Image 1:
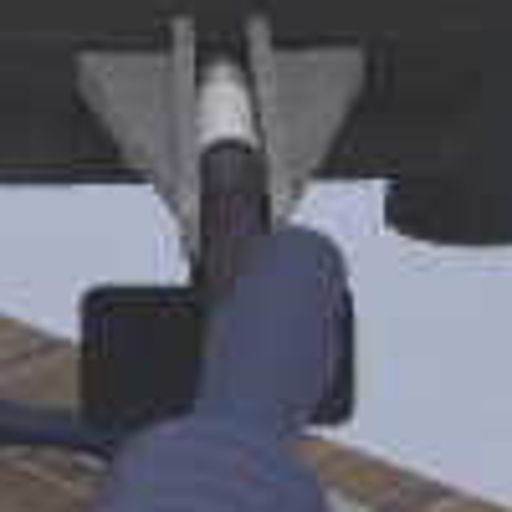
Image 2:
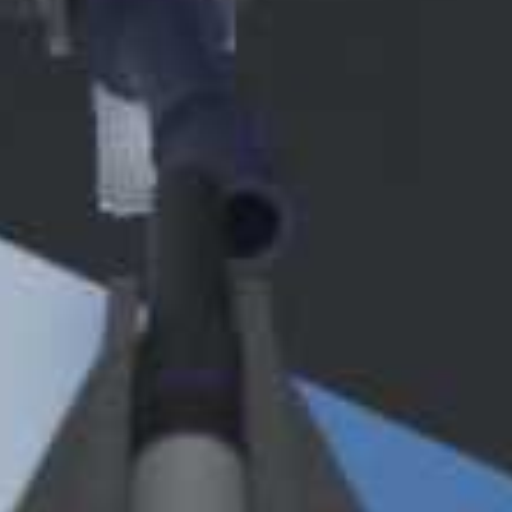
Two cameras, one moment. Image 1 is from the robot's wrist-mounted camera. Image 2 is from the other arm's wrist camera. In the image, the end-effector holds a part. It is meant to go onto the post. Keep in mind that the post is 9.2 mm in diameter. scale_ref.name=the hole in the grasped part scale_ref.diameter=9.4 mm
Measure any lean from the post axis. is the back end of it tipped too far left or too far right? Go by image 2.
left

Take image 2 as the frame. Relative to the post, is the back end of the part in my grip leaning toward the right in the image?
No

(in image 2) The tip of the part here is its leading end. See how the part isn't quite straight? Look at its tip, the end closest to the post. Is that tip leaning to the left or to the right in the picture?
Right

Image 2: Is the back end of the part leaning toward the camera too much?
Yes

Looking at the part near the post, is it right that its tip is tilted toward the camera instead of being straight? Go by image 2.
No

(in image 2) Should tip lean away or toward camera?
toward

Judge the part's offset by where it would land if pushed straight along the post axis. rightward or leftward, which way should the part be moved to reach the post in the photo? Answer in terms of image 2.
leftward

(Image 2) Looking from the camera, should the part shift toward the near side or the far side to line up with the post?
Near side

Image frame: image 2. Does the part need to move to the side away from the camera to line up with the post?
No
